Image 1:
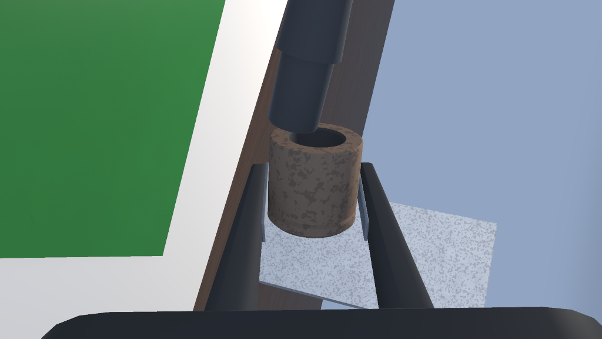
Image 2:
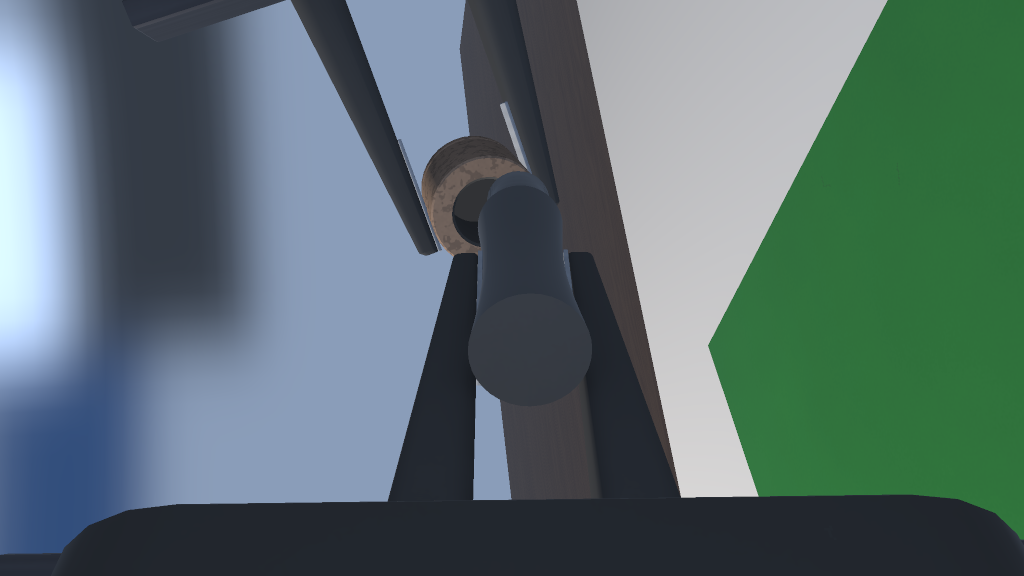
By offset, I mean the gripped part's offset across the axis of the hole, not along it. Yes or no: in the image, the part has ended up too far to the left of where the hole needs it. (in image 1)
Yes
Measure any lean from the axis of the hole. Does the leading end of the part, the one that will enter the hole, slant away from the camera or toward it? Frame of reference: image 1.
away
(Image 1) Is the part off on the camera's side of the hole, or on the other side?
the camera's side
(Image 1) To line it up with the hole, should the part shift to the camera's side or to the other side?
the other side
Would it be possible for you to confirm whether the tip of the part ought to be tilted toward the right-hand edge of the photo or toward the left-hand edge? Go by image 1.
It ought to be tilted toward the right-hand edge.
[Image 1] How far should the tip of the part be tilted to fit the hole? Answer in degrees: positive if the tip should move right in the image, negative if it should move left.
+10°
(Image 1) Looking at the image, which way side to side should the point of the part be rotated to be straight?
Right
